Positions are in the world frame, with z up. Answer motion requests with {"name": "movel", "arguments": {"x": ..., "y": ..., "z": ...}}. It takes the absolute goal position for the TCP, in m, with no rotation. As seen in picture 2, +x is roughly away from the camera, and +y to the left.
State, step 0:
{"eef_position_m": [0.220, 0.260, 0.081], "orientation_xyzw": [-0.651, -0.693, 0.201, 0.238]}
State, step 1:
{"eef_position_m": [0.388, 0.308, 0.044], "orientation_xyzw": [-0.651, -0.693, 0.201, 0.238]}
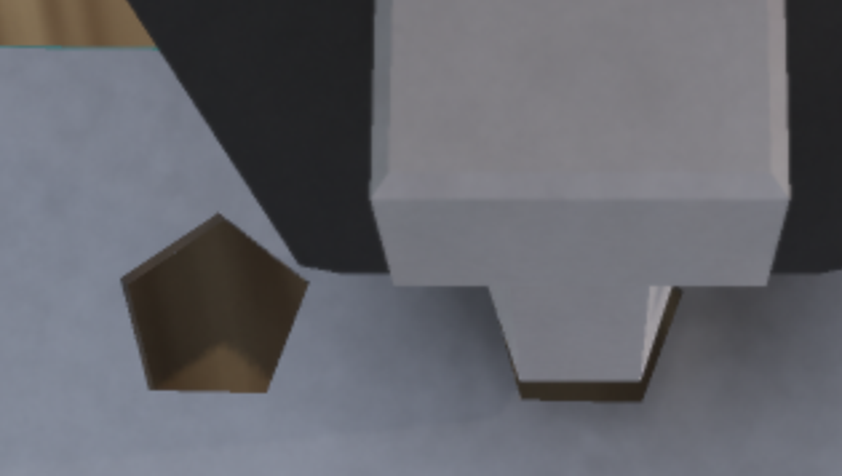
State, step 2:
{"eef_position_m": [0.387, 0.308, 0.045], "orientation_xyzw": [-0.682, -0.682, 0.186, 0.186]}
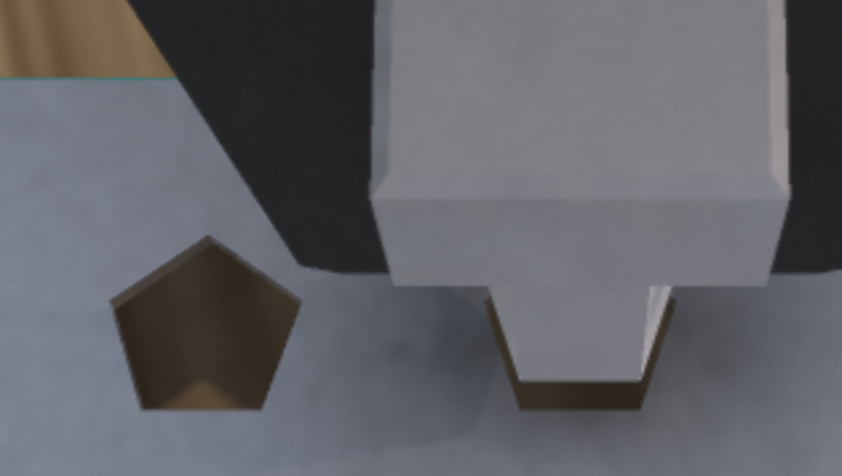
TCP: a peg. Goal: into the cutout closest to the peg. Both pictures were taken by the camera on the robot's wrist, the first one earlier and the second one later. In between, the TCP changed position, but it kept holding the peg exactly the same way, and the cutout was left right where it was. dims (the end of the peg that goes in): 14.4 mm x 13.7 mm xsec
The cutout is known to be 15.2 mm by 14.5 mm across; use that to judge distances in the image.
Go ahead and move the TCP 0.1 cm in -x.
{"name": "movel", "arguments": {"x": 0.386, "y": 0.308, "z": 0.045}}
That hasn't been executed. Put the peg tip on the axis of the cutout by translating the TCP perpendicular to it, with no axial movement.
{"name": "movel", "arguments": {"x": 0.387, "y": 0.308, "z": 0.045}}
